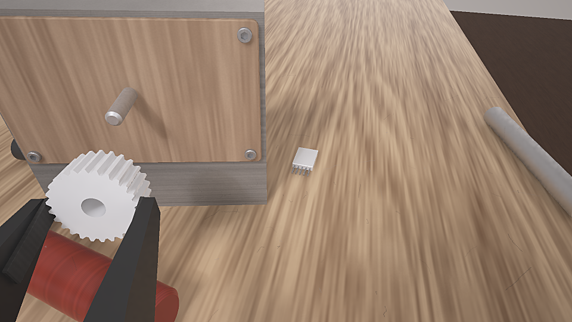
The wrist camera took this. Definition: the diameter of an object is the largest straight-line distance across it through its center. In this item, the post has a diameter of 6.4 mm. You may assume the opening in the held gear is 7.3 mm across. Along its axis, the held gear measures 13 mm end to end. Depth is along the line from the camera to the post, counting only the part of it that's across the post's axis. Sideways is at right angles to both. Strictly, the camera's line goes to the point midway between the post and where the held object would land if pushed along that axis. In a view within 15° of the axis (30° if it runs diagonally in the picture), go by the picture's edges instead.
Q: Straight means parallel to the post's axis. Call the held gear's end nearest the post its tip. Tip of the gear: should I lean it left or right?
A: Left.
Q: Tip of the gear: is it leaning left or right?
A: Right.
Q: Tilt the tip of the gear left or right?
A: Left
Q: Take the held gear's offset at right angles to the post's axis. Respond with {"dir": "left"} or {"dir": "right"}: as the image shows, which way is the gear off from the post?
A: {"dir": "right"}
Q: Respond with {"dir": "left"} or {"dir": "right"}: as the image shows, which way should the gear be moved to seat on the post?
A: {"dir": "left"}
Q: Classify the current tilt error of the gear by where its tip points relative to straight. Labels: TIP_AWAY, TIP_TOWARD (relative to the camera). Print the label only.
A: TIP_AWAY
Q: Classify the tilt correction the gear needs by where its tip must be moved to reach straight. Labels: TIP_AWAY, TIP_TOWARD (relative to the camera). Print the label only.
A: TIP_TOWARD
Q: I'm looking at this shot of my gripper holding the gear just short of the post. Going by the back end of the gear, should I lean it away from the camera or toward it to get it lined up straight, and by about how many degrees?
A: Away from the camera, 8°
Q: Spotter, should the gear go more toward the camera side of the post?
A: Yes
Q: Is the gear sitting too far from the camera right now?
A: Yes
